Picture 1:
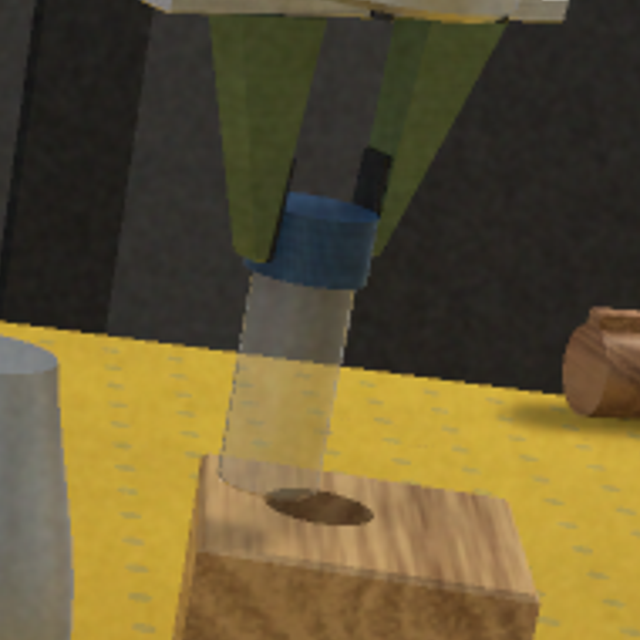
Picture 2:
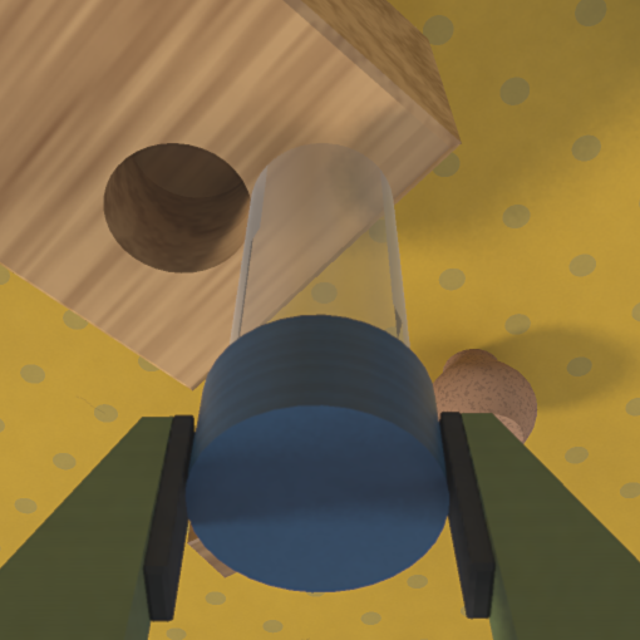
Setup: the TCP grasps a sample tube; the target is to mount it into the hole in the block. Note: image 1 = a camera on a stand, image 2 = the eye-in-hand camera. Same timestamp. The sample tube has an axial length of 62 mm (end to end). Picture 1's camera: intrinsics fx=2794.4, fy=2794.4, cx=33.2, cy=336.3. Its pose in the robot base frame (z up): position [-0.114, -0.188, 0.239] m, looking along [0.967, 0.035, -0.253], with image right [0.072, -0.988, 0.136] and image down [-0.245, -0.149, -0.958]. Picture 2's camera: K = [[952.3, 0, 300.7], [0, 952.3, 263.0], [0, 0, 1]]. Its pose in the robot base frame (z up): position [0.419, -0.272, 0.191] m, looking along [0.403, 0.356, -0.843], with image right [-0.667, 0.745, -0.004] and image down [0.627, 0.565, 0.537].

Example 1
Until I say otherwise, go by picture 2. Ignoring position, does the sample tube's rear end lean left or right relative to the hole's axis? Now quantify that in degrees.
left, 1°
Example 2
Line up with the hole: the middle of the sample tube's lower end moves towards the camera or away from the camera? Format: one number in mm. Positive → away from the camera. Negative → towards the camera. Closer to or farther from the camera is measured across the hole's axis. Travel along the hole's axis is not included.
+9.4
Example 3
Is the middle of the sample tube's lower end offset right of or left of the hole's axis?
right
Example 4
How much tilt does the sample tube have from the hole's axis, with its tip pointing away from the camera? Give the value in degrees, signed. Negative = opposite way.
0
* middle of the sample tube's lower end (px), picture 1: (266, 485)
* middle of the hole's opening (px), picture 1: (318, 506)
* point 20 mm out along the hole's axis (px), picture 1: (332, 422)
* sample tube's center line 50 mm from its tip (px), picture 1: (306, 263)
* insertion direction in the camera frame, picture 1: [-0.14, 0.96, 0.25]
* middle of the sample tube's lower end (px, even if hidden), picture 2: (322, 204)
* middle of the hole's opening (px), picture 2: (178, 210)
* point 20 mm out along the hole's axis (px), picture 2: (162, 275)
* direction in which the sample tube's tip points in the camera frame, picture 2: [0.03, -0.54, 0.84]
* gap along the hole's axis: 9.6 mm
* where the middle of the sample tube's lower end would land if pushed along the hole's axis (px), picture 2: (321, 176)
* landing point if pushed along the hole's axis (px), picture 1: (259, 526)
